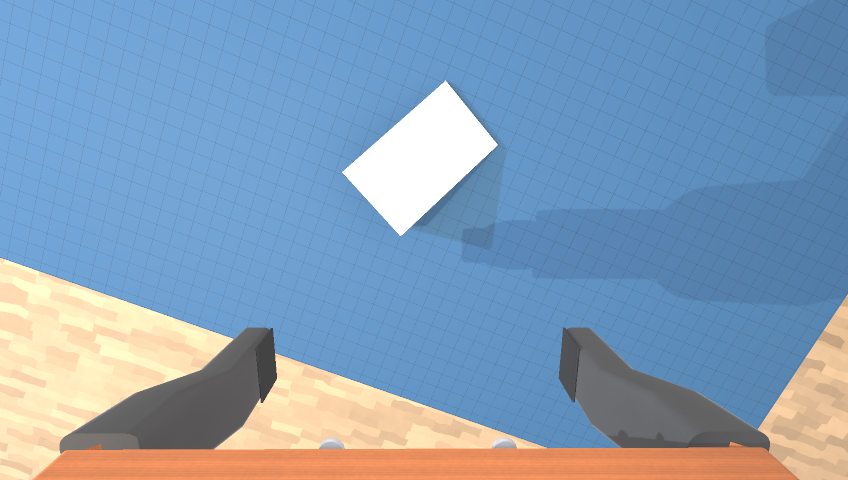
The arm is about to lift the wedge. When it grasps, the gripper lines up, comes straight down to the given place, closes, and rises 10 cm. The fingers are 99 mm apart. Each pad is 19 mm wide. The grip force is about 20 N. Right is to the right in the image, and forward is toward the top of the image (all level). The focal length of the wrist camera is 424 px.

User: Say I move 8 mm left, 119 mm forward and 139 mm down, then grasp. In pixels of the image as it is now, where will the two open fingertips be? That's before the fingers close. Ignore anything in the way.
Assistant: (322, 58) and (487, 59)

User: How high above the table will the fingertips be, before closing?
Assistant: 9 mm

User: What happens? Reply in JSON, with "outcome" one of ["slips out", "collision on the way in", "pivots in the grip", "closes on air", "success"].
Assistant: {"outcome": "closes on air"}

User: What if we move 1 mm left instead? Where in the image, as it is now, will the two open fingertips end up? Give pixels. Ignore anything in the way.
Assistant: (271, 353) and (557, 353)

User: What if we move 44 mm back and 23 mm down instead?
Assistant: (301, 422) and (535, 422)
